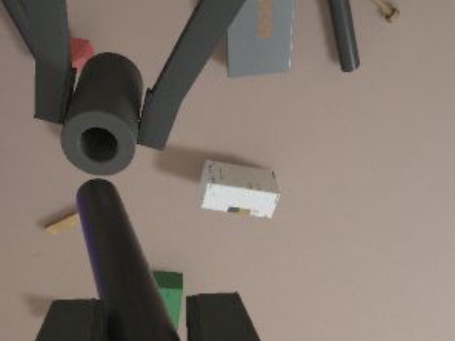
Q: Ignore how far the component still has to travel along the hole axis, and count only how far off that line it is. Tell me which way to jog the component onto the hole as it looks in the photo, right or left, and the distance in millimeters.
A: Left, 3.0 millimeters
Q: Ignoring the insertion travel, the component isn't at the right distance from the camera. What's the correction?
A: Move it farther from the camera.
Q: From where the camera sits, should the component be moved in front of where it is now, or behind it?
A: behind
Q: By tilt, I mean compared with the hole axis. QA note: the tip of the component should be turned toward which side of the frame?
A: Right
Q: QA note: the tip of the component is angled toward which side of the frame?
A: Left
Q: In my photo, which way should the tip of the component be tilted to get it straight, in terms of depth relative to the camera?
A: Toward the camera
